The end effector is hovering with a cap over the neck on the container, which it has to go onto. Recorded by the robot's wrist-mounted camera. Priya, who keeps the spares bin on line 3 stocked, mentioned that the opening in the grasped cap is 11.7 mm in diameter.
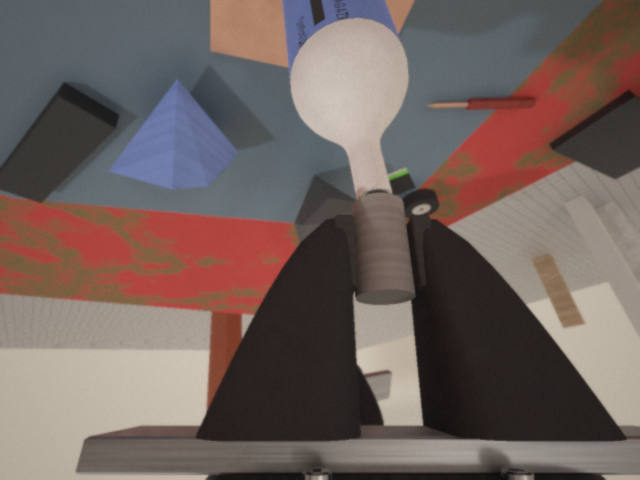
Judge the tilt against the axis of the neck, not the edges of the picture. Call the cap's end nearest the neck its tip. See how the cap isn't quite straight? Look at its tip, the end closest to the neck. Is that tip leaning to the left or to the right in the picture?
Right
